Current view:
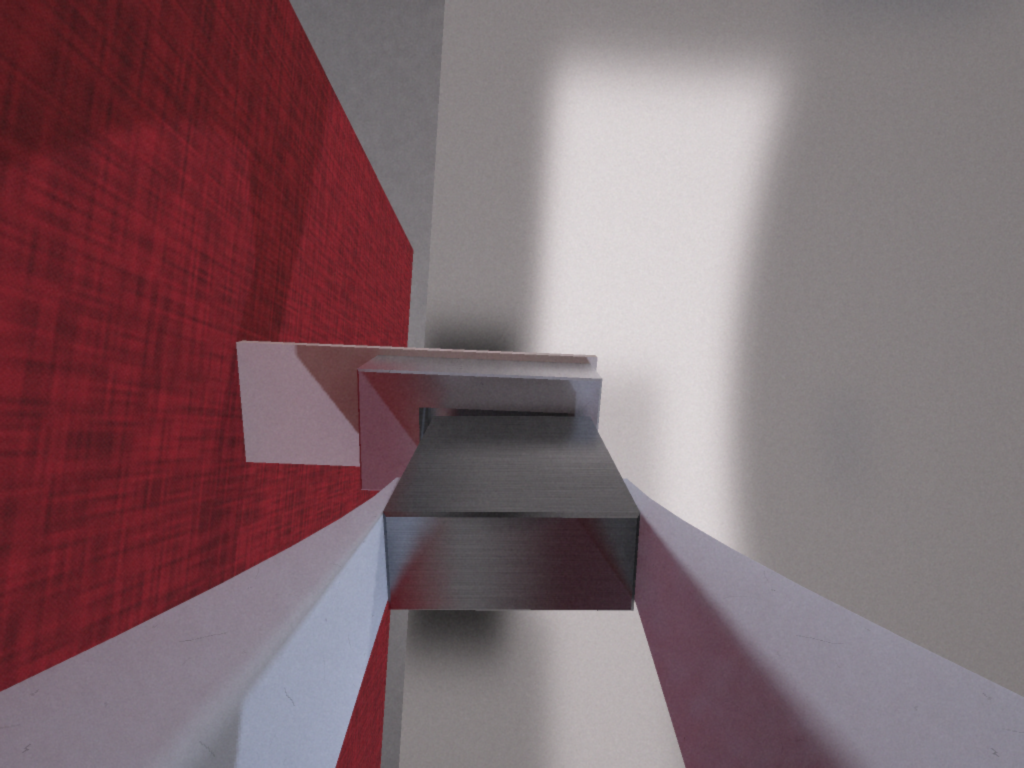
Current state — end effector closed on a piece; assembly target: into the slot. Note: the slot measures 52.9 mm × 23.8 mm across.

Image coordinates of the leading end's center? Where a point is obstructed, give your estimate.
(511, 447)

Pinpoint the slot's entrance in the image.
(495, 443)

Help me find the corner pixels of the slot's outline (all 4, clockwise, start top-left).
(419, 407), (574, 413), (569, 478), (419, 472)

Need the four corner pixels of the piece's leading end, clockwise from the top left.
(436, 417), (587, 417), (584, 477), (438, 476)

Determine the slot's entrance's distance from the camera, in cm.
17.2 cm

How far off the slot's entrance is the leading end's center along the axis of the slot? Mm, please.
3.5 mm

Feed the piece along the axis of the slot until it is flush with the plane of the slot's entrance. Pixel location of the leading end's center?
(511, 444)

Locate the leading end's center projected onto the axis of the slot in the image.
(495, 447)

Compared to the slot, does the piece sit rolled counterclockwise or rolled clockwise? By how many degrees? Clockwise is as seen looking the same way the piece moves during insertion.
2° counterclockwise

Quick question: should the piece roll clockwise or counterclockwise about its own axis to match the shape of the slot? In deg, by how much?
2° clockwise

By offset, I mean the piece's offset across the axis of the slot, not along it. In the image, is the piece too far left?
No

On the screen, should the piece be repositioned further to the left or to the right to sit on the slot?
It should be repositioned further to the left.

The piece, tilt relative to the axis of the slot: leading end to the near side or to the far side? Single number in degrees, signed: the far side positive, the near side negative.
0
